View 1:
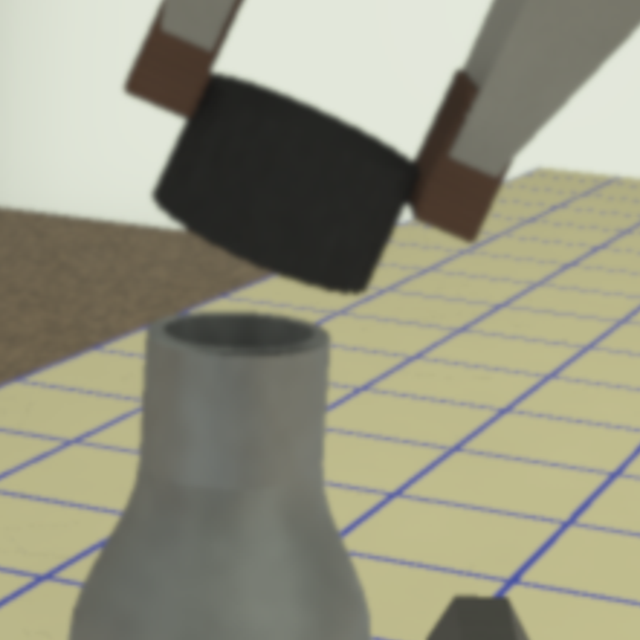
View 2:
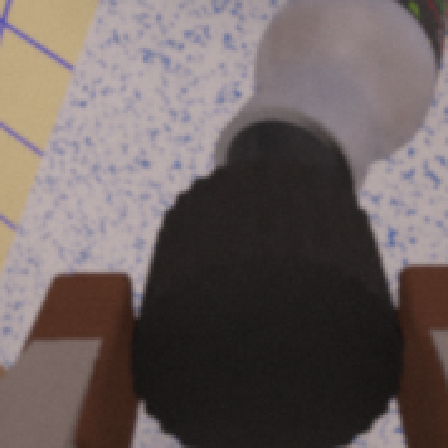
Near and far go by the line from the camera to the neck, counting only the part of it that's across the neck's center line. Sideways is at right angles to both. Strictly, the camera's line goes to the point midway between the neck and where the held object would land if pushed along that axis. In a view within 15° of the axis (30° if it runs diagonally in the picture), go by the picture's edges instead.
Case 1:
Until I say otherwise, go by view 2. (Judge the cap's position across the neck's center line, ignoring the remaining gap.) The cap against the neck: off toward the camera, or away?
away
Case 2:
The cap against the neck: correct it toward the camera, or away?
toward the camera
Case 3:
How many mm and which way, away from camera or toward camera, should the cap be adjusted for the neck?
2 mm toward the camera.
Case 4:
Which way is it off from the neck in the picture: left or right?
Right
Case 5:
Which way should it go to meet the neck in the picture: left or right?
Left
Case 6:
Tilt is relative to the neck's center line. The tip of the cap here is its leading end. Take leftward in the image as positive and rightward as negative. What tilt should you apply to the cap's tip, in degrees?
-20°
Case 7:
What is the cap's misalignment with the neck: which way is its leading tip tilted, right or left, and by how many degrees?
Left, 20 degrees
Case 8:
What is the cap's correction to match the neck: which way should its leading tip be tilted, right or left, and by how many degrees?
Right, 20 degrees
